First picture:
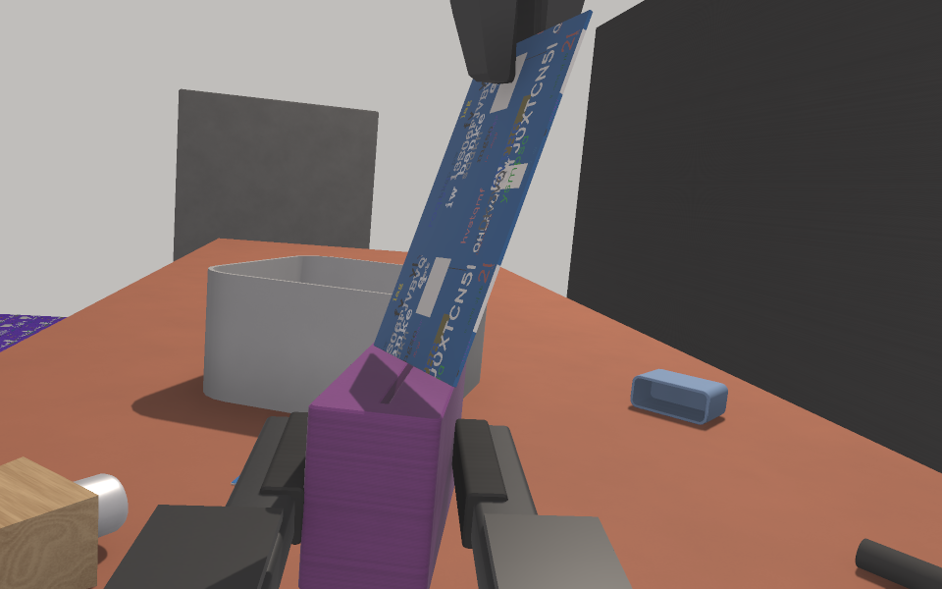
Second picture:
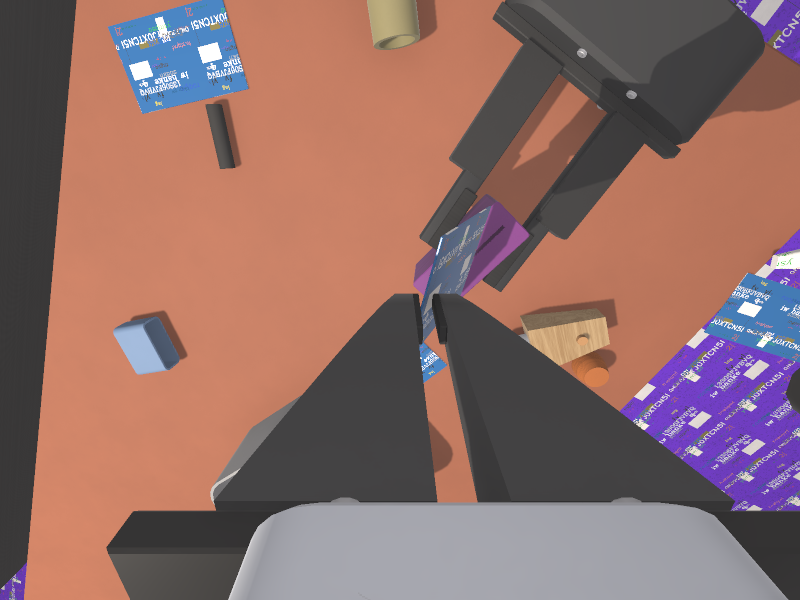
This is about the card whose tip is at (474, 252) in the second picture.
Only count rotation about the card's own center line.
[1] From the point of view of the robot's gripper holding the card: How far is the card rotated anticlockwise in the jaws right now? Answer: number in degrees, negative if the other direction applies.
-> -14

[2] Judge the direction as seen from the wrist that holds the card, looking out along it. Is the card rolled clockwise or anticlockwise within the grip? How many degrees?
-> clockwise, 14°

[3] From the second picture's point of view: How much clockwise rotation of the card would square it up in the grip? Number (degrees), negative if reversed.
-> -14
